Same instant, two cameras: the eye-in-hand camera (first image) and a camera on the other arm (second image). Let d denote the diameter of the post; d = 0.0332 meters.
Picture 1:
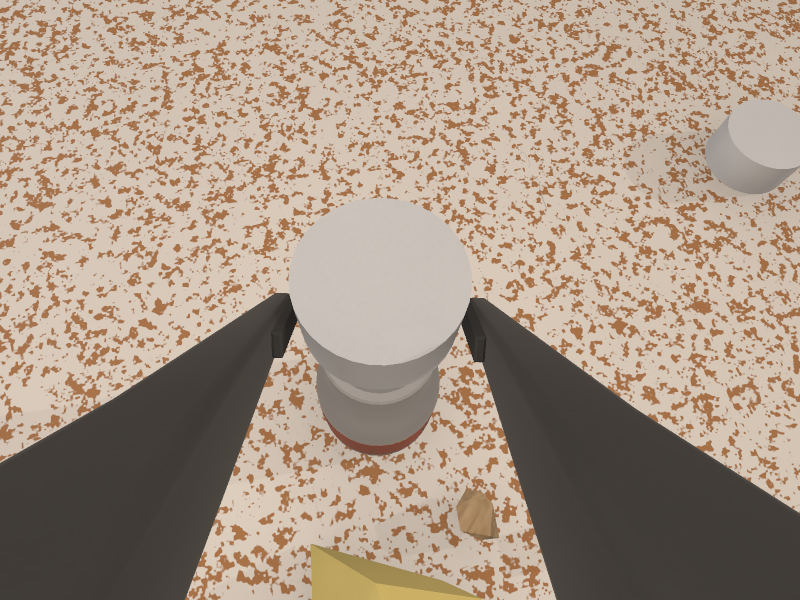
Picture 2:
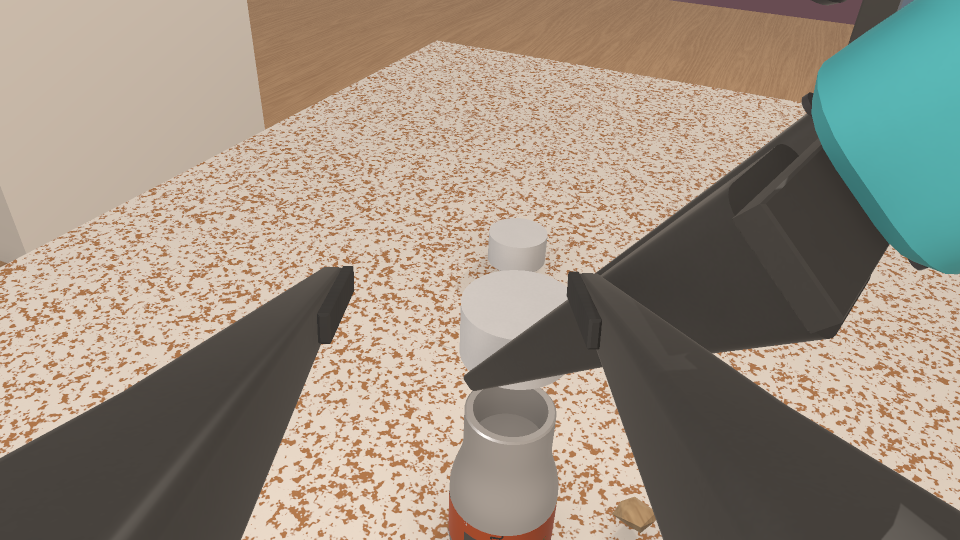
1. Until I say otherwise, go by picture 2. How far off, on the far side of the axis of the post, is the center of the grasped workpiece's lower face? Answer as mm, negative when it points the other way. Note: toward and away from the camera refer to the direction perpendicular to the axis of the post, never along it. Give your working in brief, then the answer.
Picture 2: leading end at (515, 351), post at (510, 408)
Picture 1: leading end at (379, 311), post at (379, 345)
Let g be the gap along the axis, d the offset away from picture 2's camera, and s the offset to the right in picture 2
s ≈ 0.0 mm
In picture 2 it looks 19.0 mm out along the axis: 0.71 g + 0.7 d = 19.0
In picture 1 it looks 0.0 mm across the axis (right is positive): 0.84 d + 0.55 s = 0.0
Solving: g = 26.8 mm, d = 0.0 mm
=> 0.0
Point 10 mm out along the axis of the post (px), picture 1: (379, 334)
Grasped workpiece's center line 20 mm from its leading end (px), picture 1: (380, 277)
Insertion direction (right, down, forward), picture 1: [-0.03, 0.38, 0.92]
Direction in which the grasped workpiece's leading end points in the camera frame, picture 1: [-0.03, 0.39, 0.92]
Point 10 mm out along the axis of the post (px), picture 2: (512, 388)
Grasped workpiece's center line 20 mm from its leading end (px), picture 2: (519, 303)
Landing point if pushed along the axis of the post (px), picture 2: (510, 408)
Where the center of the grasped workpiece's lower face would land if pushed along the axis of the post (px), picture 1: (379, 345)
